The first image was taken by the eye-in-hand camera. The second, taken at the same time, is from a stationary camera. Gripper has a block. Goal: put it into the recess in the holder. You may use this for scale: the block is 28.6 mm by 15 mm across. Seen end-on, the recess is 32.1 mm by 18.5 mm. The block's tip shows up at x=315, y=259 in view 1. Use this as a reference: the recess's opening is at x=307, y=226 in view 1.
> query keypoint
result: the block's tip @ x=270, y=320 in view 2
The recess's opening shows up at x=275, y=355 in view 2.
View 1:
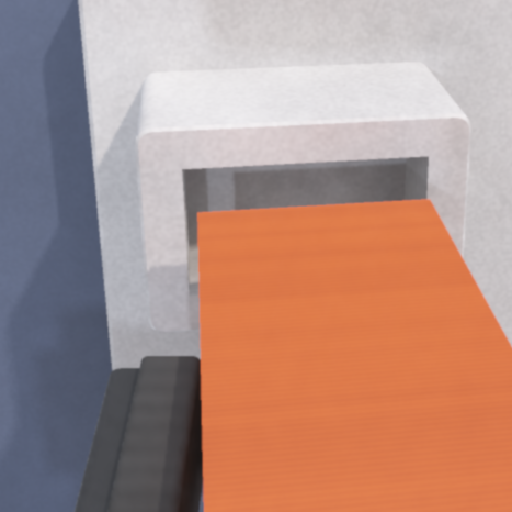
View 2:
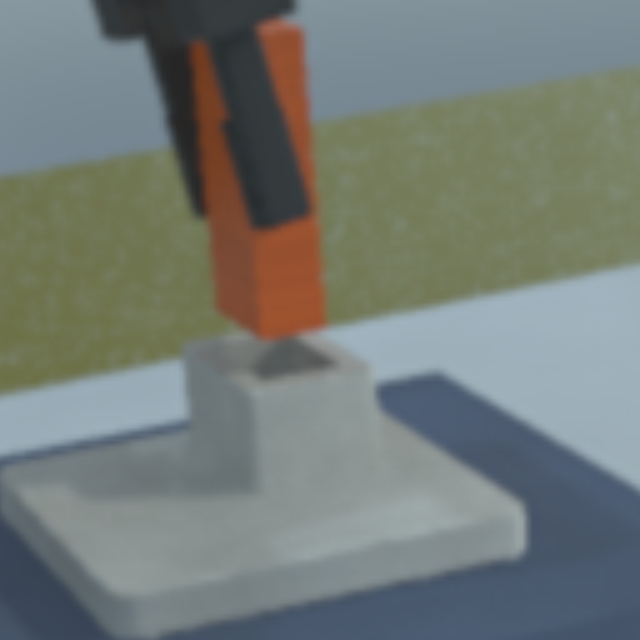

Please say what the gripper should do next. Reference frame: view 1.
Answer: It's lined up and straight, so guide it straight in.
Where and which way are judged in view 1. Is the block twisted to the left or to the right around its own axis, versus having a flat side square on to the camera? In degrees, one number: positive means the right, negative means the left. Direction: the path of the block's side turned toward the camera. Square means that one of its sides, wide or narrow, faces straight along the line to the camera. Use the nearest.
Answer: 13
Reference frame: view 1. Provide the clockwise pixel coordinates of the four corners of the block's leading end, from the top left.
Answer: x=197, y=212, x=429, y=198, x=424, y=303, x=202, y=319
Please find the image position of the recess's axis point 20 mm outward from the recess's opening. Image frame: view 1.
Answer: x=329, y=308
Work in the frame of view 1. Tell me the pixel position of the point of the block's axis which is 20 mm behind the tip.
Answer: x=339, y=353
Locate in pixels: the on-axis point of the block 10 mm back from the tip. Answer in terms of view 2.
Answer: x=266, y=276
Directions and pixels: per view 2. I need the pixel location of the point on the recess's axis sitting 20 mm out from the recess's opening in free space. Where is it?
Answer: x=268, y=267
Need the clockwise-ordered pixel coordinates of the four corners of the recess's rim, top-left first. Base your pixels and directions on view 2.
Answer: x=210, y=345, x=287, y=330, x=342, y=365, x=262, y=380
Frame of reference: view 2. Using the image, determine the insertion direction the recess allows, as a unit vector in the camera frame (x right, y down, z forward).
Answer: [0.08, 0.96, 0.27]
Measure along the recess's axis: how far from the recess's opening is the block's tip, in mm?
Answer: 8.0 mm
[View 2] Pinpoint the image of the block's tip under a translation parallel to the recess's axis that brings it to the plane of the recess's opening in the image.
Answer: x=273, y=355
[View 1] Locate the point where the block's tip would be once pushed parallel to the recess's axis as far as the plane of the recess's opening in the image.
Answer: x=307, y=229
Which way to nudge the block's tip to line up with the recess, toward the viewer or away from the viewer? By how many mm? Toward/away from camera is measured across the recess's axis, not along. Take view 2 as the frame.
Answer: 0.1 mm away
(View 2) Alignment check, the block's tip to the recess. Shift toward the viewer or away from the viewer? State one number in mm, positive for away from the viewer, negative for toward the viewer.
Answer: 0.1
